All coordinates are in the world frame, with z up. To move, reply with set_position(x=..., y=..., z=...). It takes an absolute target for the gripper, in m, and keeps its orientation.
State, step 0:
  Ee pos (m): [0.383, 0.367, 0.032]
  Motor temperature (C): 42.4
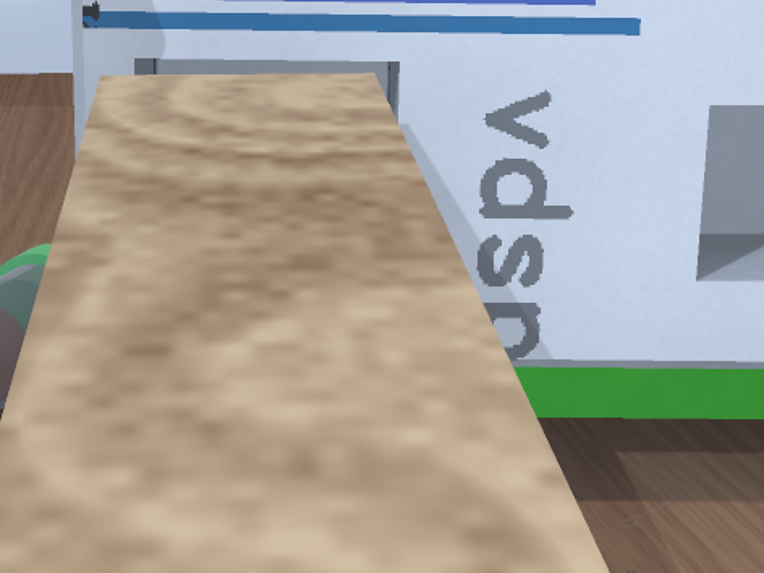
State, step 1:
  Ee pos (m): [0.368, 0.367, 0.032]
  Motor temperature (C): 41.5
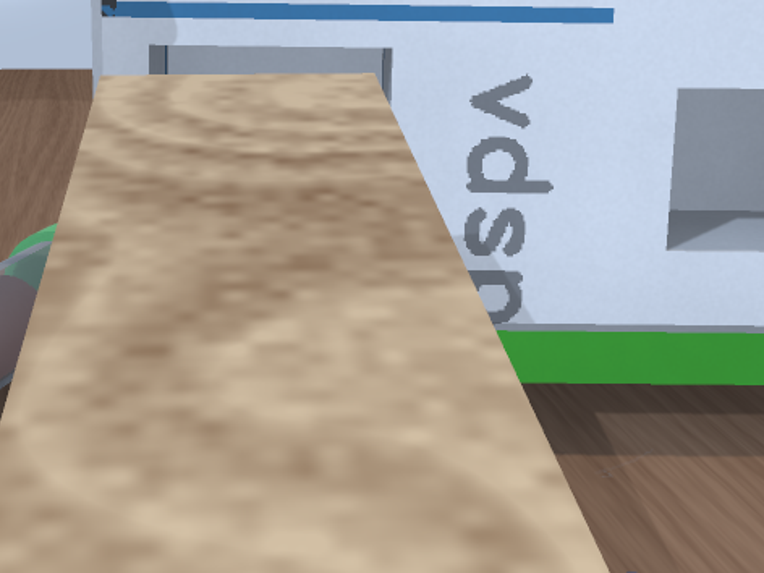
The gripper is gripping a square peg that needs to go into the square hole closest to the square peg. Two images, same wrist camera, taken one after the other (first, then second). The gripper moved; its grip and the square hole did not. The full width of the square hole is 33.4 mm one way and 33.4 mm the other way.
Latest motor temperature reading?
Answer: 41.5 C
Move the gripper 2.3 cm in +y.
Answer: set_position(x=0.368, y=0.390, z=0.032)
